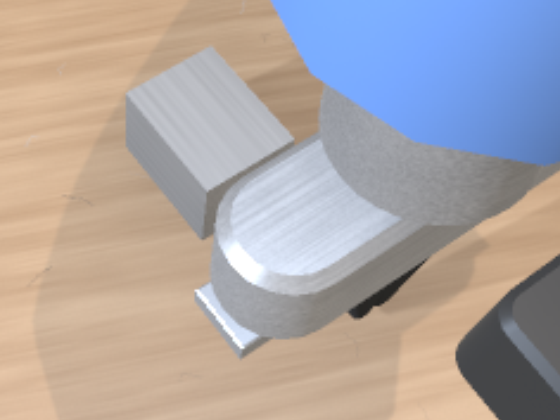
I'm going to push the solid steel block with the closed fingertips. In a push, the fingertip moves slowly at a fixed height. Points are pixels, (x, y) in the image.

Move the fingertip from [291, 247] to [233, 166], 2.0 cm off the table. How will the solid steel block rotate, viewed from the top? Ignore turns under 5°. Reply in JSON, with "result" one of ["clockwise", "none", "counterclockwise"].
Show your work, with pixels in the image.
In the image, it goes mostly up.
The center of mass is at [206, 142]. Projected to the push's height, it's at [207, 129].
The push's line passes through the center of mass.
Pushing up, through the center of mass, slides it with almost no turn.
Answer: {"result": "none"}
